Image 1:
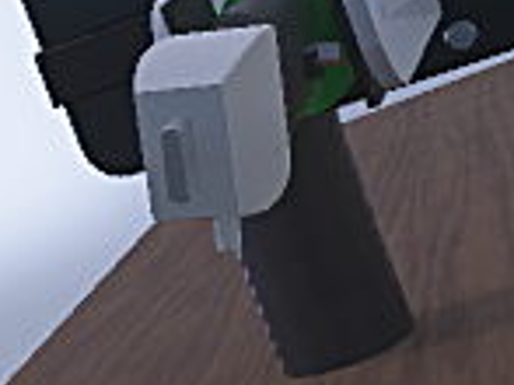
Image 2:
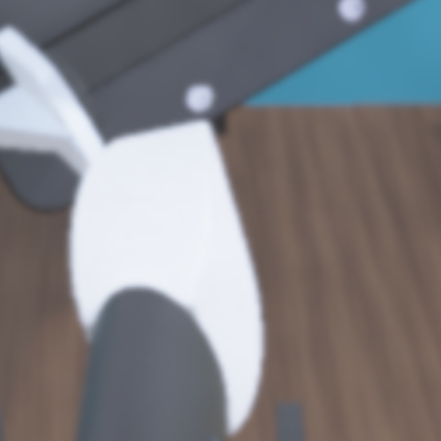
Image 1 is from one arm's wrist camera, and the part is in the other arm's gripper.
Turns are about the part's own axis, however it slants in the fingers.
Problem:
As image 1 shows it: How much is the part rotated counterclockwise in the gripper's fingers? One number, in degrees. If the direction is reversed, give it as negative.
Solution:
-13
